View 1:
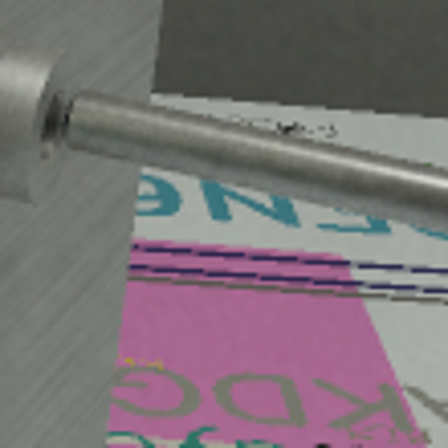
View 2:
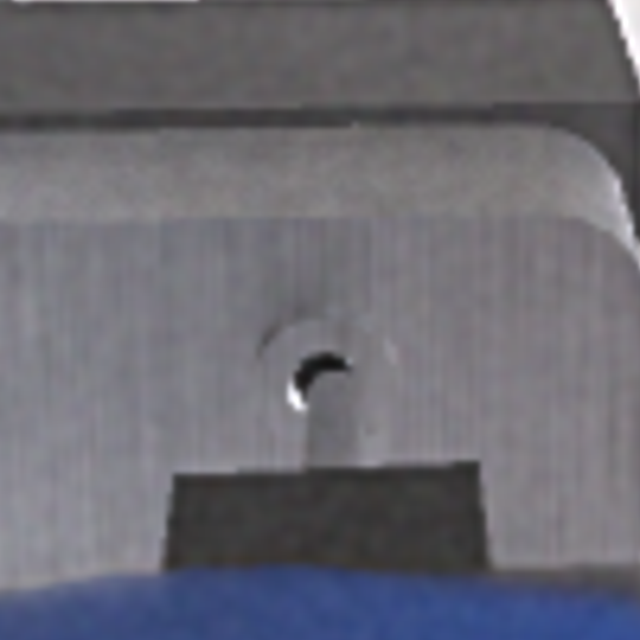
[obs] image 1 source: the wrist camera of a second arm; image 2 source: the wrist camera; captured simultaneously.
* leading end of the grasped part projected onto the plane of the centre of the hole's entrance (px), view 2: (336, 388)
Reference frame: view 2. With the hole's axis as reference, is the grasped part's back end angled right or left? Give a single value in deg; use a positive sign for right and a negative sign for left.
-1
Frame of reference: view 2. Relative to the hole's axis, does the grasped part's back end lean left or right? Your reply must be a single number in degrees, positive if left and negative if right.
+1
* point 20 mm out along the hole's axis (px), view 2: (320, 473)
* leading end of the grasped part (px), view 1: (71, 118)
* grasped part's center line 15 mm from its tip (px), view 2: (332, 461)
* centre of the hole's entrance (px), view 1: (53, 128)
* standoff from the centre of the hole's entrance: 1.3 mm
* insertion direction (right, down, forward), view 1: [-0.96, -0.21, 0.20]
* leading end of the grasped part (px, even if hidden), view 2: (336, 393)
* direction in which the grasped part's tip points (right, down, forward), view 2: [0.05, -0.37, 0.93]
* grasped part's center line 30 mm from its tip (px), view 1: (419, 195)
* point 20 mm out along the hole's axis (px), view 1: (282, 177)
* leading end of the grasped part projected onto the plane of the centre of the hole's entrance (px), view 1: (56, 114)
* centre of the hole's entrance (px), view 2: (324, 385)
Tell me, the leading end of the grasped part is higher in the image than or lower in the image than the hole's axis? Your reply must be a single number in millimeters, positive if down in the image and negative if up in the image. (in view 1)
-1.2
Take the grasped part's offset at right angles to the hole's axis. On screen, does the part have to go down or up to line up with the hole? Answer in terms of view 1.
Down
